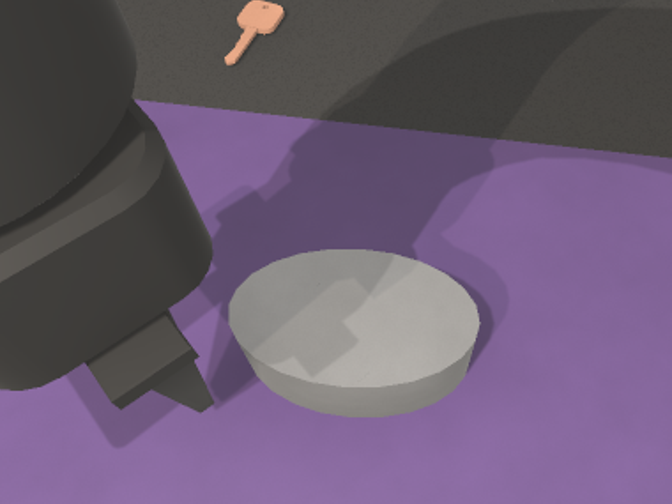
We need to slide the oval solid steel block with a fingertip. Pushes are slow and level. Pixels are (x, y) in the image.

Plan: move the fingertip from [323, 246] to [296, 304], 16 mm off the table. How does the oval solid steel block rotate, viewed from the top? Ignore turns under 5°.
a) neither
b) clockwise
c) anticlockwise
c
